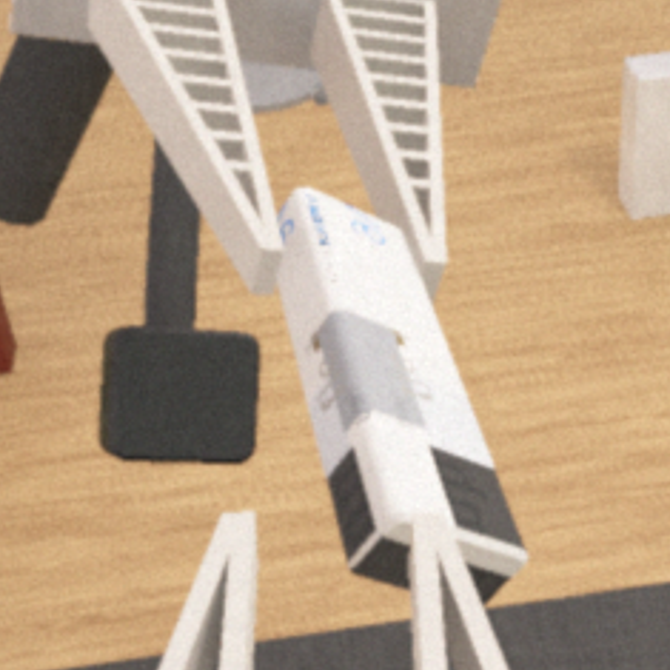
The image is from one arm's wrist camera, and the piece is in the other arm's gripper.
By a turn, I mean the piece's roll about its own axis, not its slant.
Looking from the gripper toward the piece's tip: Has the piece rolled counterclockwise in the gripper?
yes
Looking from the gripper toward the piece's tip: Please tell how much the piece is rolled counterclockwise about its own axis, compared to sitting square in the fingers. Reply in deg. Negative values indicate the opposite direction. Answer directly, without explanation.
+21
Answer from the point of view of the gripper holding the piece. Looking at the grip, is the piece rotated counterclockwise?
yes
